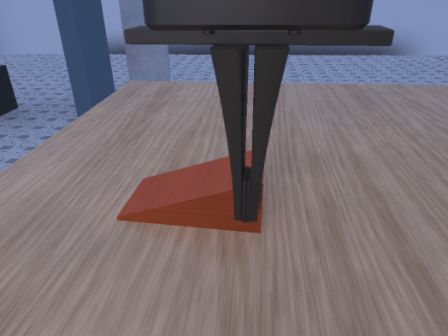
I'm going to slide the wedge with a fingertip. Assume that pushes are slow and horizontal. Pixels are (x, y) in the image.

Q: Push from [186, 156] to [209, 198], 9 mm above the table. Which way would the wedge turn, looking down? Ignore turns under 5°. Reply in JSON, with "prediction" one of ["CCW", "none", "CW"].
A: {"prediction": "CCW"}
